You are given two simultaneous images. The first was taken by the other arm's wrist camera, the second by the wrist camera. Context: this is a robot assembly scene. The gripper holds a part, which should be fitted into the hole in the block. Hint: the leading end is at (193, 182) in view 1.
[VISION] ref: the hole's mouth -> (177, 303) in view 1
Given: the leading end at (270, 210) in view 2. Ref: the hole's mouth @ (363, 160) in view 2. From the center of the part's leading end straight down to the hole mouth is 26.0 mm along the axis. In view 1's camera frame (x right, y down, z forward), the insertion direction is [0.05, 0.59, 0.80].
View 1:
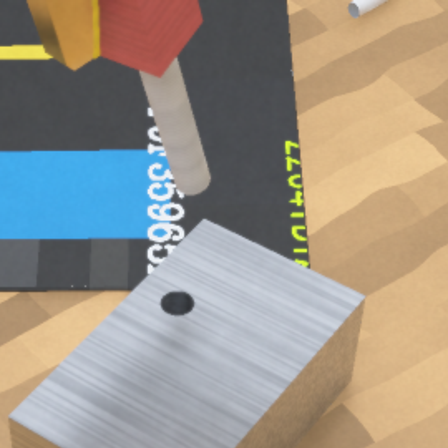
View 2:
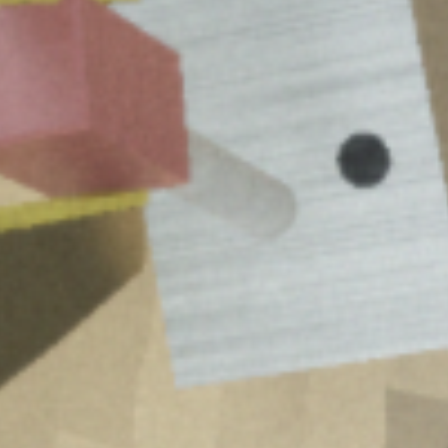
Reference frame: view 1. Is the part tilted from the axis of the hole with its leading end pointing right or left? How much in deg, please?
Right, 11.6 deg
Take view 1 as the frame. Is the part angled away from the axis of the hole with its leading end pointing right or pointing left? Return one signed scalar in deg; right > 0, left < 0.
11.6
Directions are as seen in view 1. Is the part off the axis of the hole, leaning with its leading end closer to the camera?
No
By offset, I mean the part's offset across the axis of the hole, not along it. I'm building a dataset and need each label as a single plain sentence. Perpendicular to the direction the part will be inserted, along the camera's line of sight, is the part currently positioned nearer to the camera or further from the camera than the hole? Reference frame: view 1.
It is positioned further from the camera.
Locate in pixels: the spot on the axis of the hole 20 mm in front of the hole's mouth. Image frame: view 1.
(178, 219)
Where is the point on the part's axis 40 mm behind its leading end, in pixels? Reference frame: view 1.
(140, 7)
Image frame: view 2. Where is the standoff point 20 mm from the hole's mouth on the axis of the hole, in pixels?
(293, 172)
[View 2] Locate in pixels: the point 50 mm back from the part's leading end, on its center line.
(37, 82)
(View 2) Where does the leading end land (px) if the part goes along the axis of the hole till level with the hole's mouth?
(364, 191)
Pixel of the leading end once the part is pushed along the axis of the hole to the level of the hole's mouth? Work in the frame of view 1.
(190, 293)
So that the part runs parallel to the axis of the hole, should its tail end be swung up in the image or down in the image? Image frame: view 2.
Down
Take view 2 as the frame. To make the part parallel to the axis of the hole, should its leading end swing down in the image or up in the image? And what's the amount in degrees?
Up, 15.3 deg
